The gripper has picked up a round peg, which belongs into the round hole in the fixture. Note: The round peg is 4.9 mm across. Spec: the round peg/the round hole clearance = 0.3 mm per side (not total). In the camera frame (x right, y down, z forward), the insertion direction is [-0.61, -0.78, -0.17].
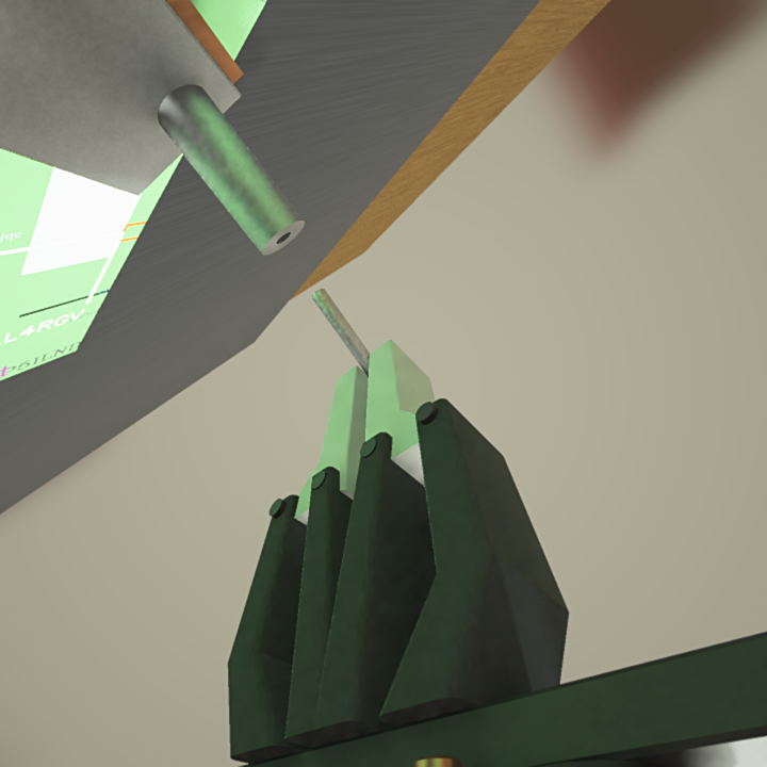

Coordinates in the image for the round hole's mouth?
(283, 238)
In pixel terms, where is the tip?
(317, 292)
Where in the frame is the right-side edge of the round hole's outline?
(290, 232)
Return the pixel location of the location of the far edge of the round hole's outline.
(285, 240)
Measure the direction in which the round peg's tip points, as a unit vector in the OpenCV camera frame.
[-0.58, -0.81, -0.08]
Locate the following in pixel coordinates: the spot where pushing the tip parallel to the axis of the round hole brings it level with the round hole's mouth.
(279, 243)
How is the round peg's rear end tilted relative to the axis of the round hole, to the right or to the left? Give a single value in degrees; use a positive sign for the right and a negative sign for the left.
-2.7
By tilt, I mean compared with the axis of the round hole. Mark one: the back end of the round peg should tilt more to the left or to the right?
right
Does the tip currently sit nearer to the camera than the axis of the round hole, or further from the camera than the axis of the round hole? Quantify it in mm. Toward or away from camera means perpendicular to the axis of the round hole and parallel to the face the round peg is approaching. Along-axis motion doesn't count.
Further, 1.4 mm
